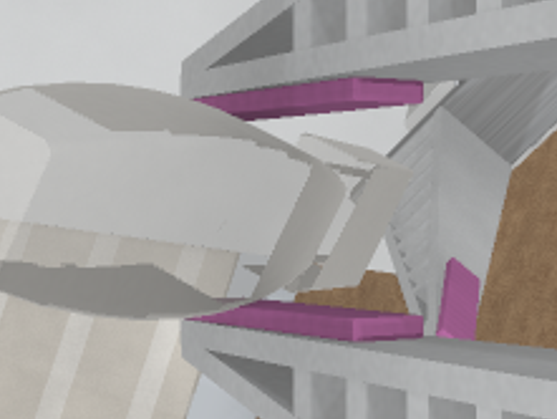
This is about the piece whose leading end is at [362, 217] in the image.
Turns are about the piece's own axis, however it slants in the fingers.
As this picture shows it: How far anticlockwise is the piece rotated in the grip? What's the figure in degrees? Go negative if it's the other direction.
-26.6
